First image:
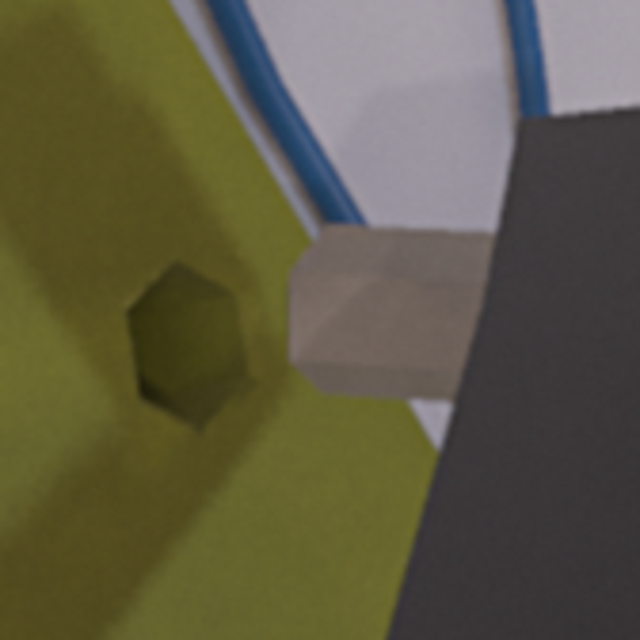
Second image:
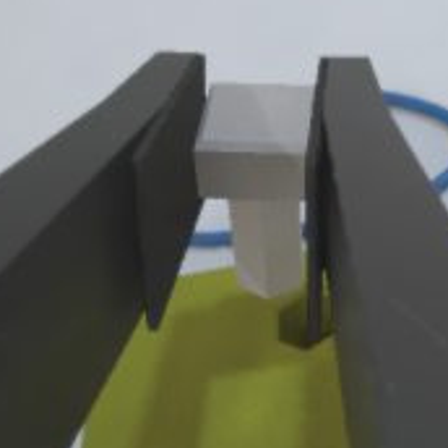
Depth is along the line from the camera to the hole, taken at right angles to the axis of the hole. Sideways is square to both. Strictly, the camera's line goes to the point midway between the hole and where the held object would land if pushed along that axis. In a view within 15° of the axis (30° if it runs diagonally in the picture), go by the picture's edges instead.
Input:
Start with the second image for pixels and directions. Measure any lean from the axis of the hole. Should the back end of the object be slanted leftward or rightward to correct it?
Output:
It should be slanted leftward.
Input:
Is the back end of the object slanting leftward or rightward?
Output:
It slants rightward.
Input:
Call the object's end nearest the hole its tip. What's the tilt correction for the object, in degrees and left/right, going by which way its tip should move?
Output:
21° right
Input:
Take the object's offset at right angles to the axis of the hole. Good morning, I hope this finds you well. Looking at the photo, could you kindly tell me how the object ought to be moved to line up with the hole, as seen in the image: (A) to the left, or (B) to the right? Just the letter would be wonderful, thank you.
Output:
B
